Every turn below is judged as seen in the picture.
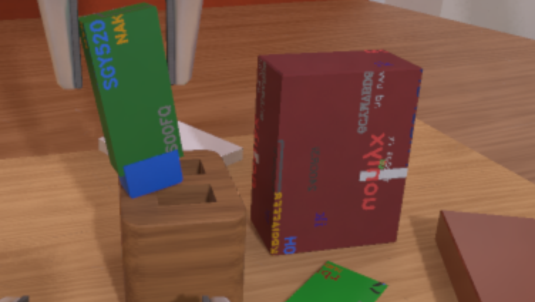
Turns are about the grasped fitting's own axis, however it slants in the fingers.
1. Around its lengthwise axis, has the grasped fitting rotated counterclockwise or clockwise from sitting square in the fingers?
counterclockwise
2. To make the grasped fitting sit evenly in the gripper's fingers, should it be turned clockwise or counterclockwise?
clockwise
